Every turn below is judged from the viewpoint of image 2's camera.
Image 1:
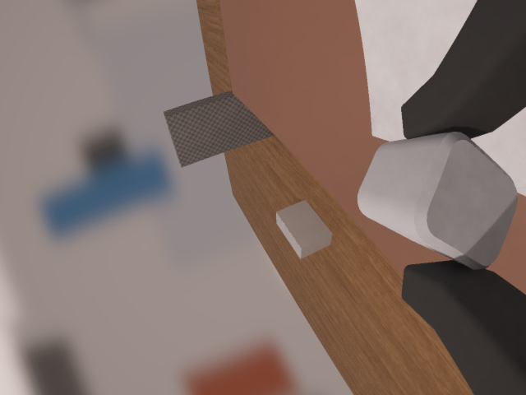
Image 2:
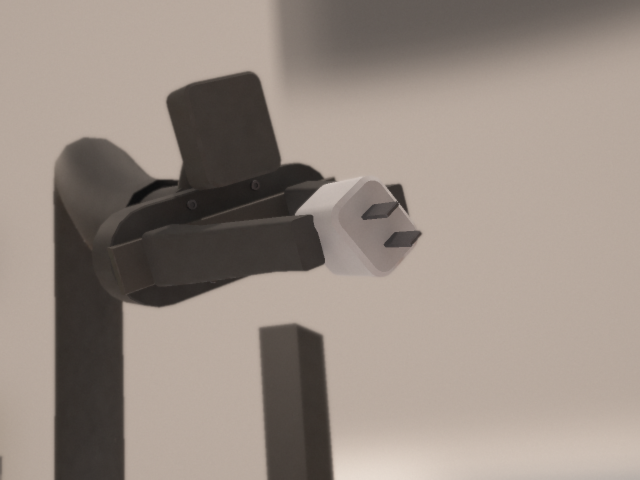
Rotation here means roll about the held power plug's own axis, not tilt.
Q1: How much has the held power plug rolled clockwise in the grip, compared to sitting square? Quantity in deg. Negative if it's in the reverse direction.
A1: -25
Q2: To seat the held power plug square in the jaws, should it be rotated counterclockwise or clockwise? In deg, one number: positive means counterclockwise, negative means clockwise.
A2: -25
